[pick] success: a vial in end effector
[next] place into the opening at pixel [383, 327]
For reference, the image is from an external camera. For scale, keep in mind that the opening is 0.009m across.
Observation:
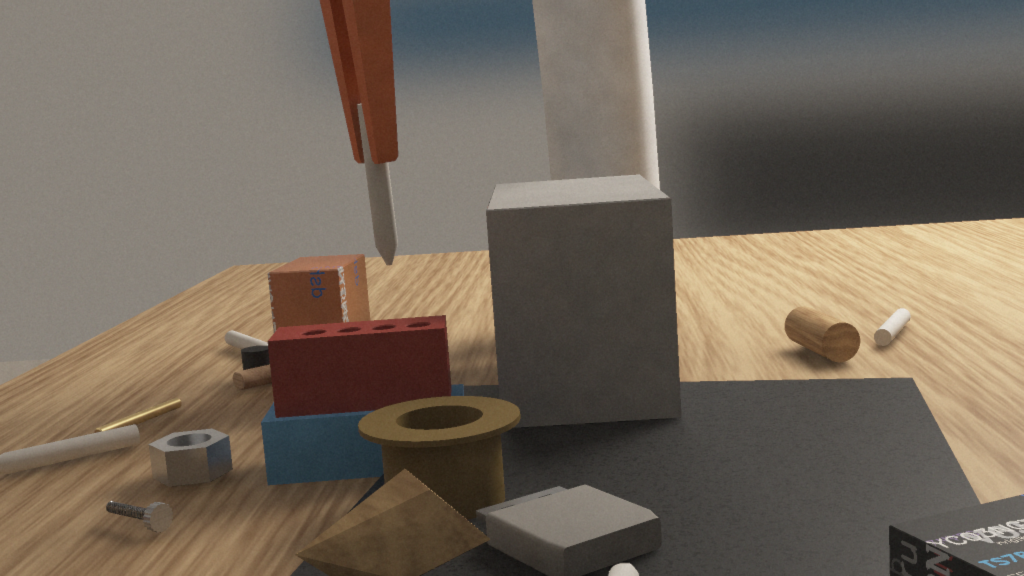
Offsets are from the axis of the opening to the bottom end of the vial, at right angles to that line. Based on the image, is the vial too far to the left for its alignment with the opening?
No
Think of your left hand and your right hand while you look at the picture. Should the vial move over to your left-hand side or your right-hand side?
It should move over to the left-hand side.
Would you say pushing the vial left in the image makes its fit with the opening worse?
No
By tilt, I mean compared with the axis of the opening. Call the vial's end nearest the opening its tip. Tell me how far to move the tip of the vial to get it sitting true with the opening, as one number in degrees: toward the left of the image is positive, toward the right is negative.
2°
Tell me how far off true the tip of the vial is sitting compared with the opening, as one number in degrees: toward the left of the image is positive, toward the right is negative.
-2°
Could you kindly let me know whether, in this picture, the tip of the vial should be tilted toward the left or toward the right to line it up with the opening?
The tip should be tilted toward the left.
